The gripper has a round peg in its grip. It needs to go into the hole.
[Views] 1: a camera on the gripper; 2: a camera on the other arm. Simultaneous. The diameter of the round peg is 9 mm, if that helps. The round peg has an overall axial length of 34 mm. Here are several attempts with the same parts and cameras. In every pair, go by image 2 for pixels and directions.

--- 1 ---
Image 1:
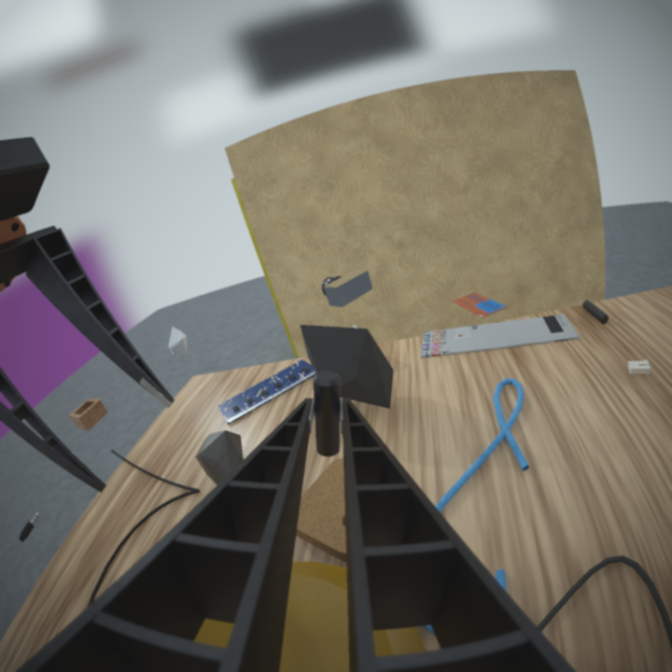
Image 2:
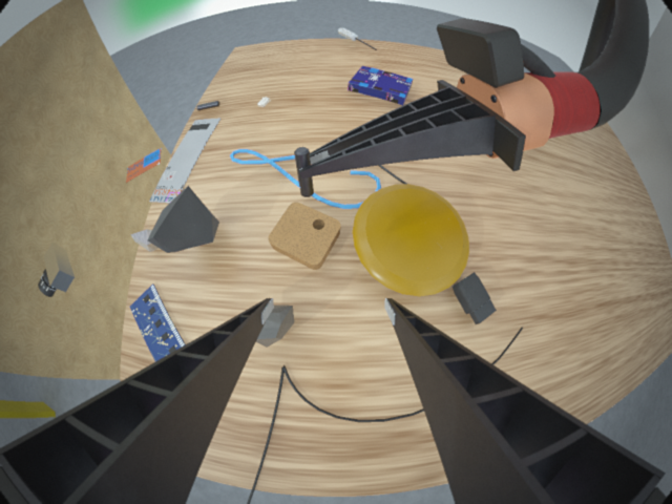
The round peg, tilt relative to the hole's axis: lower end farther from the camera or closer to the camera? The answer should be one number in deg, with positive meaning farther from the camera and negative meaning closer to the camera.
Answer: -16
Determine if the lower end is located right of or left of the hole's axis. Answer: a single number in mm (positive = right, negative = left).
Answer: -5.1
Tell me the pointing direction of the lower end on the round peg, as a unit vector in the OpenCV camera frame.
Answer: [0.03, 0.62, 0.79]
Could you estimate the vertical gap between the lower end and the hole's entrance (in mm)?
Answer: 41.4

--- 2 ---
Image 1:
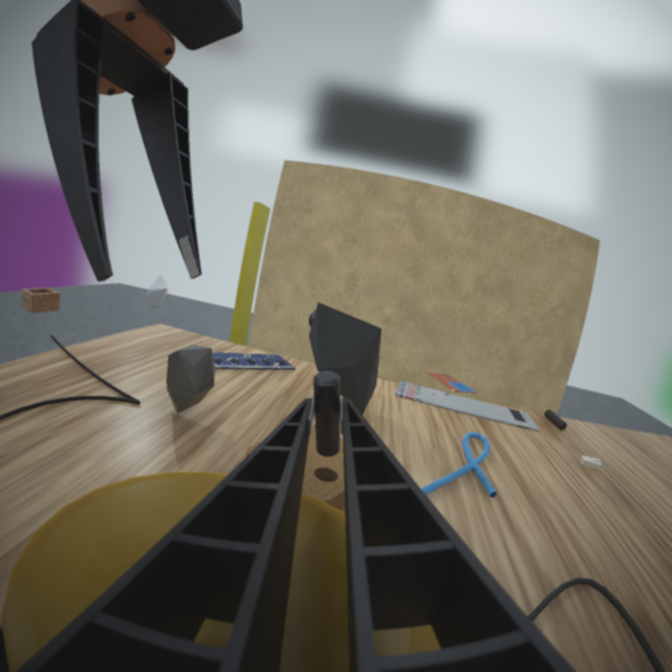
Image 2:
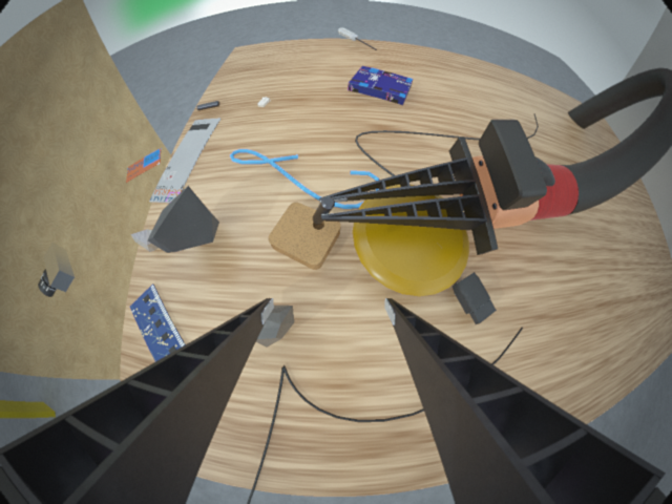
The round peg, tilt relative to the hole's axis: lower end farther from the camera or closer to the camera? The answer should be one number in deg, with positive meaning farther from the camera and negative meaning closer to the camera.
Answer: 11
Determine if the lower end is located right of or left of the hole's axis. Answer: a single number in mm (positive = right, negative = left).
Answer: -0.4
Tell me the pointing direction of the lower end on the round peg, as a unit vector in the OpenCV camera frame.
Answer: [-0.27, 0.20, 0.94]
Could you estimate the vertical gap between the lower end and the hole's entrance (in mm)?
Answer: 10.9
